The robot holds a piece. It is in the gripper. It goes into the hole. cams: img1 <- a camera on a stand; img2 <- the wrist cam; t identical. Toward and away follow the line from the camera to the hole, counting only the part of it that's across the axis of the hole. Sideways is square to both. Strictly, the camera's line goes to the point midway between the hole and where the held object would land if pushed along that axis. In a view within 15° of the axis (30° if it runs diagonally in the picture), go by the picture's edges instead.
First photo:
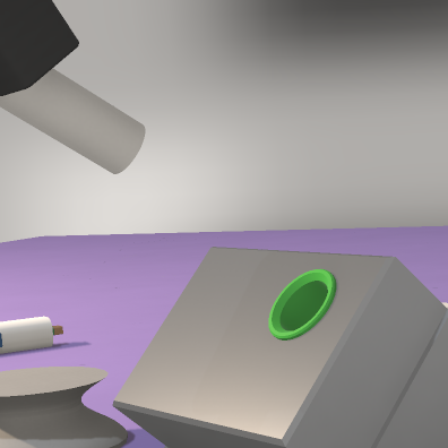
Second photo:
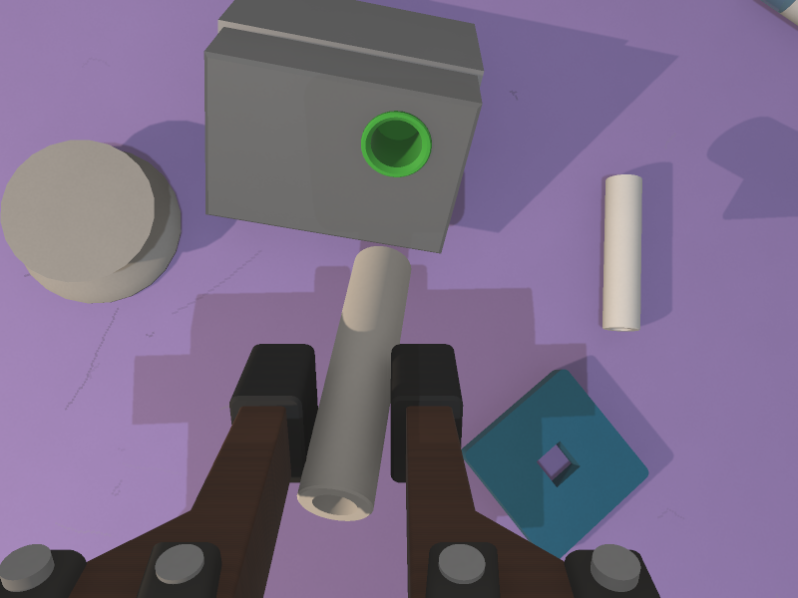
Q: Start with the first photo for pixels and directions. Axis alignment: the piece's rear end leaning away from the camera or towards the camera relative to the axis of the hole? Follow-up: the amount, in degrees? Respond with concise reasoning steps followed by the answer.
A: If it were straight, the piece would be seen about 68° from end-on
It's seen about 69° from end-on
Its rear end leans 69 - 68 = 1° away from the camera, so its tip points towards the camera
Answer: 1° away
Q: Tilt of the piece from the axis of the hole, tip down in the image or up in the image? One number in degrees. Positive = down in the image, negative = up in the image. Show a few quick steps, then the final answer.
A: Tip at (127,148)
20 mm back along its center line: (42,97)
If it were straight, that would be at (54,82)
The difference has a component of 18.6 px down in the image
At about 5.21 px/mm, that's 18.6 / 5.21 = 3.6 mm
Its rear end leans asin(3.6 / 20) = 10° that way, so its tip points up in the image
Answer: -10
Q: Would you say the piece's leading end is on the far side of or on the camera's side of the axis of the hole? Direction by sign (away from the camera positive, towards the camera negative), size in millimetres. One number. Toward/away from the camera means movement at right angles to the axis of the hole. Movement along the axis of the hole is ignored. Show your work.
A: The first photo: tip at (127,148), hole at (299,302)
The second photo: tip at (382,267), hole at (396,146)
Let g be the gap along the axis, d the offset away from the first photo's camera, and s the offset downward in the first photo
s ≈ 0.4 mm
In the first photo it looks 46.2 mm out along the axis: 0.85 g + 0.52 d = 46.2
In the second photo it looks -0.9 mm across the axis (right is positive): -0.89 d - 0.46 s = -0.9
Solving: g = 53.9 mm, d = 0.8 mm
Answer: 0.8
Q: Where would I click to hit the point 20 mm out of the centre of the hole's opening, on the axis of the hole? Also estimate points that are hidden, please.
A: (240,248)
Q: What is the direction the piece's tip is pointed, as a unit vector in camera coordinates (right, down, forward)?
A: [0.71, 0.43, 0.56]
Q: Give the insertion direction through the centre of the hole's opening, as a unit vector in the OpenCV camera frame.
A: [0.60, 0.57, 0.56]
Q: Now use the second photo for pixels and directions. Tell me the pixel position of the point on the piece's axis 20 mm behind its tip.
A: (366,345)
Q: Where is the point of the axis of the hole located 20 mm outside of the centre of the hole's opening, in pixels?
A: (393,183)
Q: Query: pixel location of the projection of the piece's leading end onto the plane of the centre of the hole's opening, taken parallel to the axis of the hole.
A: (392,146)
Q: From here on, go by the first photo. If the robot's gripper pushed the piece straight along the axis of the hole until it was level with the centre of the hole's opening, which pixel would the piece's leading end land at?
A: (297,302)
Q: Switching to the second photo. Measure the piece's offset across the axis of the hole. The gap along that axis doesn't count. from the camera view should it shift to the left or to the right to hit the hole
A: to the right
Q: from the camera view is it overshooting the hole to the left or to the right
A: to the left
